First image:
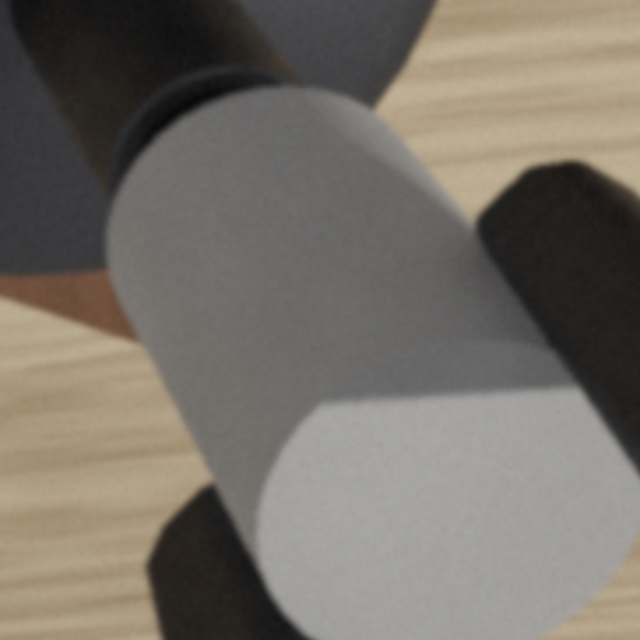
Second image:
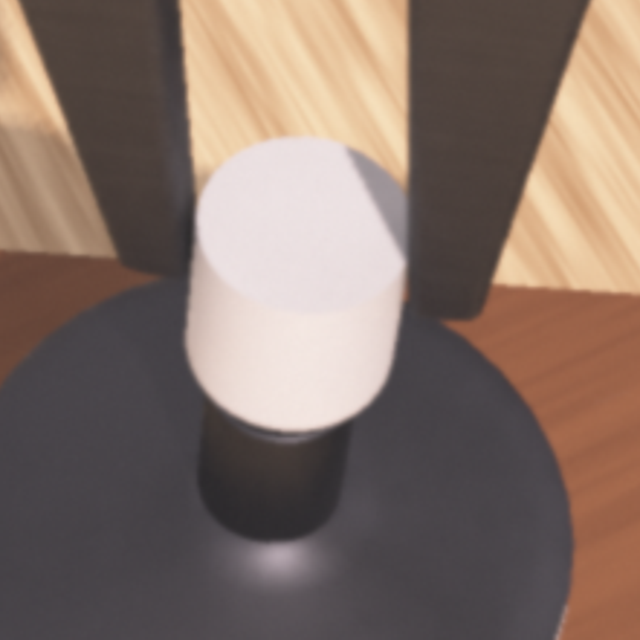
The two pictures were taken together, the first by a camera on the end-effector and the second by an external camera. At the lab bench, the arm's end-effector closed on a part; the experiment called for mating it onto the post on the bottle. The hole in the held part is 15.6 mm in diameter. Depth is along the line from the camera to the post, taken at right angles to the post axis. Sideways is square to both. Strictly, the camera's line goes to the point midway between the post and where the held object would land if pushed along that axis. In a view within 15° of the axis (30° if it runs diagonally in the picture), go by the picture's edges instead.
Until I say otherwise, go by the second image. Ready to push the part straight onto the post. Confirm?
Yes. It's lined up and straight, so guide it straight on.
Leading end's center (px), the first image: (263, 226)
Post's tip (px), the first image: (224, 171)
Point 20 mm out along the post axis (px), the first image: (395, 428)
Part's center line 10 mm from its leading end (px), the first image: (349, 354)
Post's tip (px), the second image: (283, 374)
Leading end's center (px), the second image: (289, 344)
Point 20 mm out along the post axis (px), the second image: (298, 256)
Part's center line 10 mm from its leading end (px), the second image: (297, 284)
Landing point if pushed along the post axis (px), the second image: (285, 373)
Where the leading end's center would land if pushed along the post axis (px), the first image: (224, 168)

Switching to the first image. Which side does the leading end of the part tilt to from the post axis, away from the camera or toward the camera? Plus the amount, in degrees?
0°
